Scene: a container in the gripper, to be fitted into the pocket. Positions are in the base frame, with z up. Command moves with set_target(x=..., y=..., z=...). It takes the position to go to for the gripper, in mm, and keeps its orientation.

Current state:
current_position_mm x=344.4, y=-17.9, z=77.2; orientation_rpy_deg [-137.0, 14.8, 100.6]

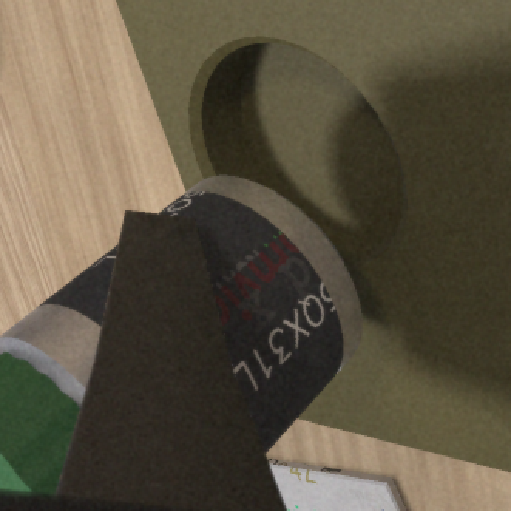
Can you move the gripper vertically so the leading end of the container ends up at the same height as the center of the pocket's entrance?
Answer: set_target(x=344.4, y=-17.9, z=61.8)
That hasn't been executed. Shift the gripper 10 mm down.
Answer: set_target(x=344.4, y=-17.9, z=67.2)
